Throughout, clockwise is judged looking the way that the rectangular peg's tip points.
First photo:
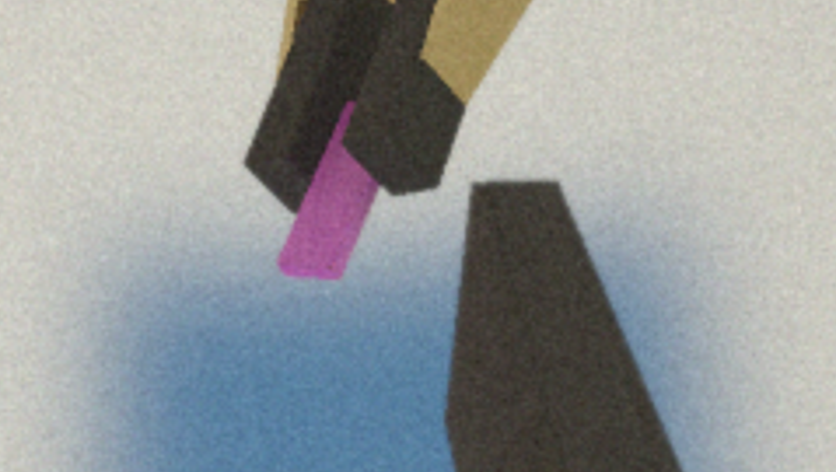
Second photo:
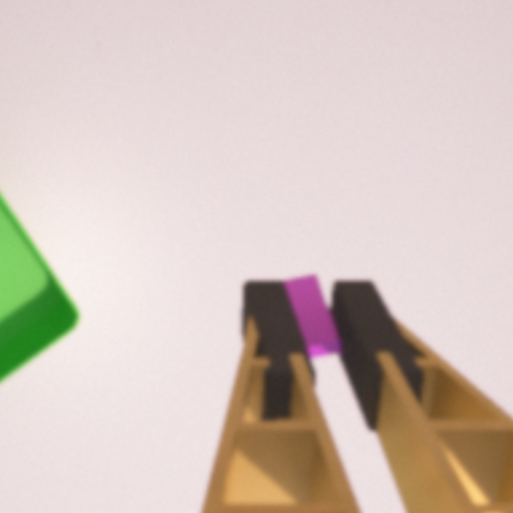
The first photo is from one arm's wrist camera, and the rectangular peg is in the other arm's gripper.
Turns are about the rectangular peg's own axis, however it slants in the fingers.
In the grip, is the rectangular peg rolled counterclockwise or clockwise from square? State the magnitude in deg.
Counterclockwise, 13°
